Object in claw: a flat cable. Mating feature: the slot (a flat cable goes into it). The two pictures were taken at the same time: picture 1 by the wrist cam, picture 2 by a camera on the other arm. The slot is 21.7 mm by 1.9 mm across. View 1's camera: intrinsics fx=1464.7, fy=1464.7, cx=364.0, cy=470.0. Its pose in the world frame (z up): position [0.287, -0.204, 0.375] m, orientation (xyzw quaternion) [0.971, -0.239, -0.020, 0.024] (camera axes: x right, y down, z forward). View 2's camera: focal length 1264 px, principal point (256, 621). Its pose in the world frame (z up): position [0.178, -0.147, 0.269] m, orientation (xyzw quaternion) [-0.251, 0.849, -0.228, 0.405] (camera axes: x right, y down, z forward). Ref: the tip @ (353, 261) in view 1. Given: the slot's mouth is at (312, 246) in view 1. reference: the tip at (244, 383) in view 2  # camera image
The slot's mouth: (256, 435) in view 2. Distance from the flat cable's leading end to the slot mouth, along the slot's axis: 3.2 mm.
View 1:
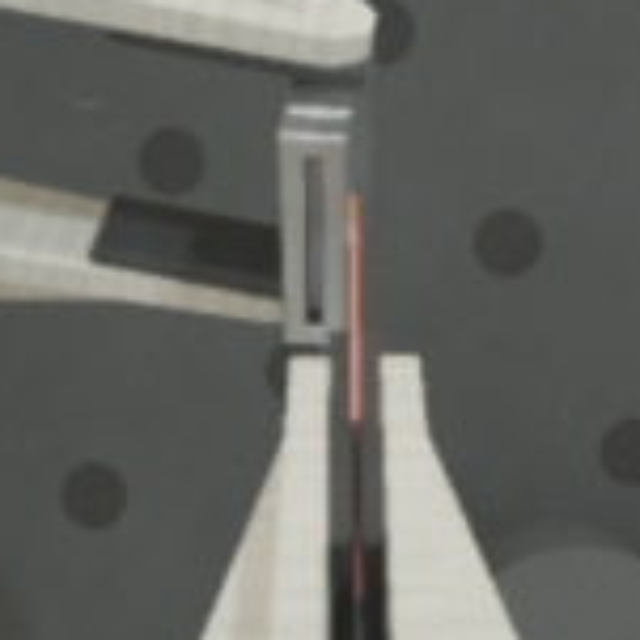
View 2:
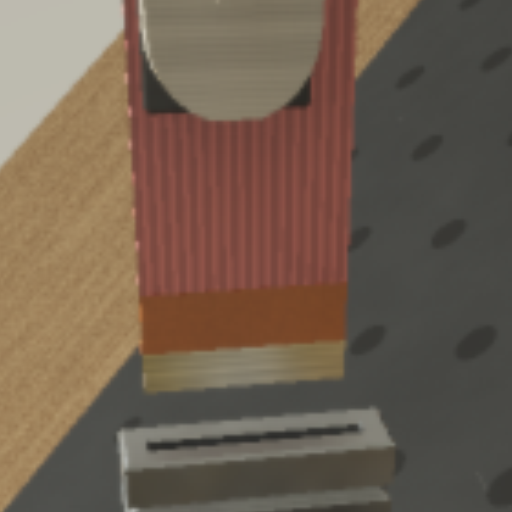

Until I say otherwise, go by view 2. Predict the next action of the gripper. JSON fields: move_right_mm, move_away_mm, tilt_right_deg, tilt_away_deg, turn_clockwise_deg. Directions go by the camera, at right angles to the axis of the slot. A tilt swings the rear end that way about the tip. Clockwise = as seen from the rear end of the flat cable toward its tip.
{"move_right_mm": 1.2, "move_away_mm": -4.8, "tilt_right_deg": 0, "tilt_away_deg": -6, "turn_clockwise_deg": 1}
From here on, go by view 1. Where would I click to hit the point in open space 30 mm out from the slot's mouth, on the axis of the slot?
(277, 401)
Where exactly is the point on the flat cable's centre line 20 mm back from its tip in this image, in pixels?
(354, 364)
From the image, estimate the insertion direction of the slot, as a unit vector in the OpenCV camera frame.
[0.09, -0.62, 0.78]
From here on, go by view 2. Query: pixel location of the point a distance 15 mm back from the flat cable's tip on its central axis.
(243, 237)
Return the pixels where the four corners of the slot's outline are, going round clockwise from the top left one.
(148, 440), (358, 421), (362, 430), (150, 449)
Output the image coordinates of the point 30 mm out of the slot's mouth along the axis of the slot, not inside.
(257, 133)
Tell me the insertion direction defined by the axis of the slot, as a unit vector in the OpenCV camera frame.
[0.00, 0.77, 0.64]
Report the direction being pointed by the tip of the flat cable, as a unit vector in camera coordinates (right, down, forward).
[0.00, 0.83, 0.55]
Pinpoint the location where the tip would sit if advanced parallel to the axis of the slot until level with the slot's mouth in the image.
(244, 411)
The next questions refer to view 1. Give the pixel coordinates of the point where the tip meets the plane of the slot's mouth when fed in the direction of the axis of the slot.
(356, 246)
